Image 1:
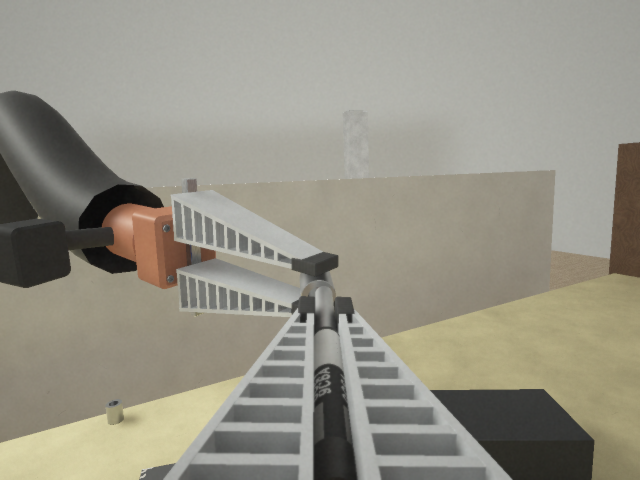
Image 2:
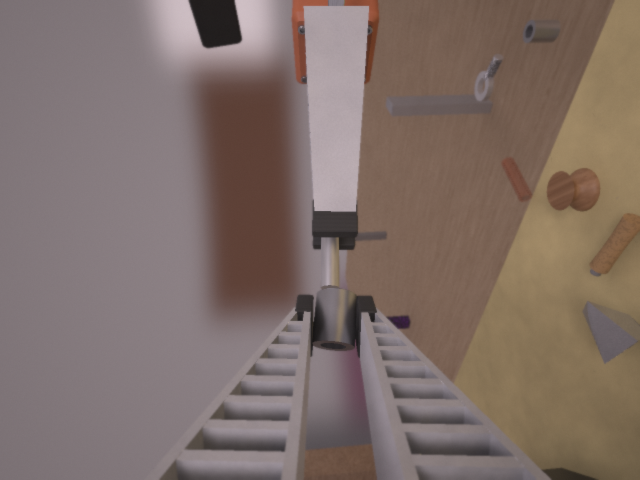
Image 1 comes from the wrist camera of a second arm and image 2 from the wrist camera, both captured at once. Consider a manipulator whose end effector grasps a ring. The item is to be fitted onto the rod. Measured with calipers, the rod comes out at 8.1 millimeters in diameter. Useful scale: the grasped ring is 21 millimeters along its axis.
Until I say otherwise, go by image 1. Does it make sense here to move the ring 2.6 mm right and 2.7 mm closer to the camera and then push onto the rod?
No. Swing the ring's tail end 4 degrees right and 5 degrees farther from the camera, pivoting on its leading end. Then make that move, and slide it straight on.
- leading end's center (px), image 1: (318, 296)
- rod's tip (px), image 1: (323, 293)
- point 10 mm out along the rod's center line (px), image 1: (323, 286)
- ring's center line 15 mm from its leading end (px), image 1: (316, 283)
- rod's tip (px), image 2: (330, 287)
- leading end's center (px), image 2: (336, 295)
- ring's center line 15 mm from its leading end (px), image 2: (334, 330)
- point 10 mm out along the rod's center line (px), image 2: (329, 311)
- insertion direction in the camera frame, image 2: [0.02, -0.92, 0.40]
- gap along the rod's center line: 3.7 mm
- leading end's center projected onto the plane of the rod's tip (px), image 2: (336, 286)
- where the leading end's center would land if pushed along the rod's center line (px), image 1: (318, 299)
